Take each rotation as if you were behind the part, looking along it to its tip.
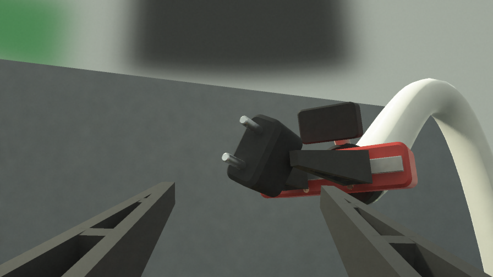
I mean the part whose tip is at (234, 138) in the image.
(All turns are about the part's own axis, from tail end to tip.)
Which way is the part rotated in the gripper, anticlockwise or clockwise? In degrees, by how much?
Anticlockwise, 28.1°
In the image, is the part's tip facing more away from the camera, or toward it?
Toward
